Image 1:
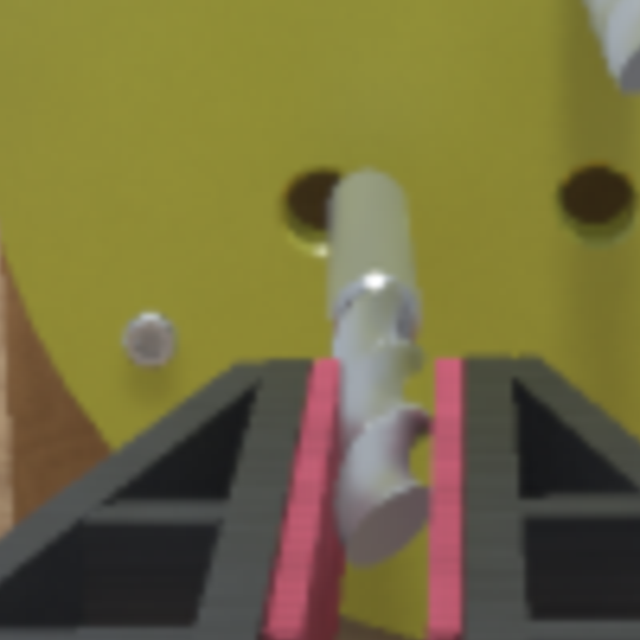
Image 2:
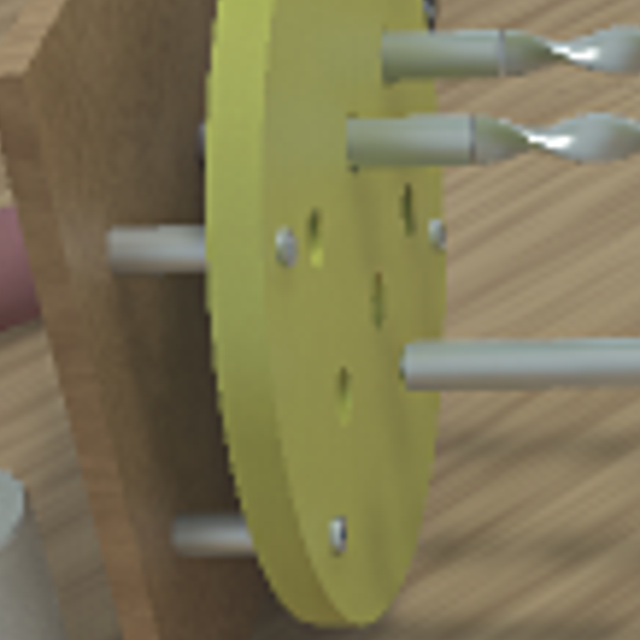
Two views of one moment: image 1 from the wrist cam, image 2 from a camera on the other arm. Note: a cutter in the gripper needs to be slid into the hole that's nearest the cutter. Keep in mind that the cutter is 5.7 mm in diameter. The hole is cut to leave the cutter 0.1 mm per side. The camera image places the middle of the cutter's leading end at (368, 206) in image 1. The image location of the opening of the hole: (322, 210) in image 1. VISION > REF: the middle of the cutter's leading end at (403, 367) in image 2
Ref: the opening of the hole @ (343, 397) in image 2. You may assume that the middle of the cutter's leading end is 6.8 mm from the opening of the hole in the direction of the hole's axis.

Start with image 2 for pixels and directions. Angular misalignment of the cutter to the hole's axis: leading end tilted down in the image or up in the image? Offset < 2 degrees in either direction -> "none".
none

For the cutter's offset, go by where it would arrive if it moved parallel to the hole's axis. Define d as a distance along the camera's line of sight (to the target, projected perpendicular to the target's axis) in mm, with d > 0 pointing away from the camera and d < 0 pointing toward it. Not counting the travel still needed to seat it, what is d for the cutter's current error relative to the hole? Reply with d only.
2.1

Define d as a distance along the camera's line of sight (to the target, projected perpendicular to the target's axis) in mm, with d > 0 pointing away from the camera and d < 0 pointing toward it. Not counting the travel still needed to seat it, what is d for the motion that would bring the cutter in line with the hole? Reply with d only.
-2.1

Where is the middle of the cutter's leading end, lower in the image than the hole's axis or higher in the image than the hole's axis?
Higher

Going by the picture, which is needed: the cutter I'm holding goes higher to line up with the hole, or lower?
lower
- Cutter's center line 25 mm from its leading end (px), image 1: (373, 288)
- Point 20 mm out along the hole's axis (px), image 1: (315, 272)
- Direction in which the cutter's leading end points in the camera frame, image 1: [-0.05, -0.20, 0.98]
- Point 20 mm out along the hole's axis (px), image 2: (510, 396)
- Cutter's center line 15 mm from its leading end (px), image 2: (529, 364)
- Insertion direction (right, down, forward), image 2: [-0.98, -0.03, 0.20]
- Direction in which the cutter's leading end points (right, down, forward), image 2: [-0.98, -0.01, 0.18]
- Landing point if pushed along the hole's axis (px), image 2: (347, 367)
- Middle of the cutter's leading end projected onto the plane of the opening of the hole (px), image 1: (368, 187)

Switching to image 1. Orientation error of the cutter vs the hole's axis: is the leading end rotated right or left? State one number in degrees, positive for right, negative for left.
-1
